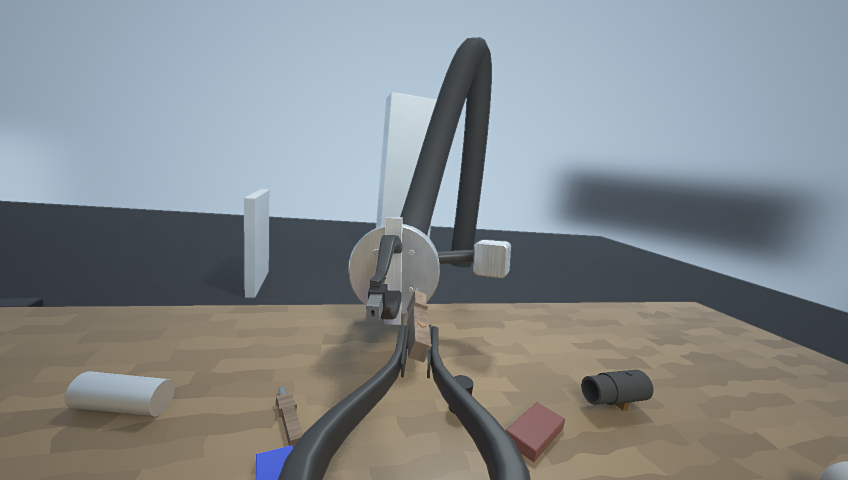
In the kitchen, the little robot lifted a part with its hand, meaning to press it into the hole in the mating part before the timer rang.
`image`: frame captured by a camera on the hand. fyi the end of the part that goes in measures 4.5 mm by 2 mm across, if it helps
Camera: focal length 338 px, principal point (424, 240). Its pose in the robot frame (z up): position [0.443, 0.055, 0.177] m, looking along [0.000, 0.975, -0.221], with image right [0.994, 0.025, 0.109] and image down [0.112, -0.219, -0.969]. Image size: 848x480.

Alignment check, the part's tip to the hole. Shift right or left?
left
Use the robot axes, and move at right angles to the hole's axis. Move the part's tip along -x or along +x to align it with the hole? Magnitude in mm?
23.4 mm -x
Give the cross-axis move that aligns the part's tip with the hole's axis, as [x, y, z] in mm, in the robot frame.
[-23.4, 2.7, -19.1]
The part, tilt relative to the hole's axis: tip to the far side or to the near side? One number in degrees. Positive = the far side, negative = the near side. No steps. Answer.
6
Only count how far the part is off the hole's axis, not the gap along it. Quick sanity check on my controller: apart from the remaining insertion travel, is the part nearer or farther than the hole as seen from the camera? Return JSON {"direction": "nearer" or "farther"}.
{"direction": "nearer"}
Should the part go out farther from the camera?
Yes
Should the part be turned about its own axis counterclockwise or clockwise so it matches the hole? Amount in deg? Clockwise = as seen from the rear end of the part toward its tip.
Can't tell exactly from this view: somewhere between 3° clockwise and 33° counterclockwise. A closer look or another angle would help.
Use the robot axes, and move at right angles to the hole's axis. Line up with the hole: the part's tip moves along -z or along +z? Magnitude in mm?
19.1 mm -z
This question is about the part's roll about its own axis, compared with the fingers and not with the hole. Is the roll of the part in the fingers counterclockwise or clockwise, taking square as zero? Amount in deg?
Hard to tell from this view: probably between 47° clockwise and 11° clockwise. I'd look again from closer, or from another side.
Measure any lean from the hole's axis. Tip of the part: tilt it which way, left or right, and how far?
4° to the right
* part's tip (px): (415, 291)
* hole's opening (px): (372, 313)
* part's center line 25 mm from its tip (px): (417, 313)
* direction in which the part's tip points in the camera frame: [-0.05, -0.27, 0.96]
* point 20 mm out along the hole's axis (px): (365, 335)
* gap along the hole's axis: 3.0 mm
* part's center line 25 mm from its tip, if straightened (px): (412, 317)
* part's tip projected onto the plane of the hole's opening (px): (416, 288)
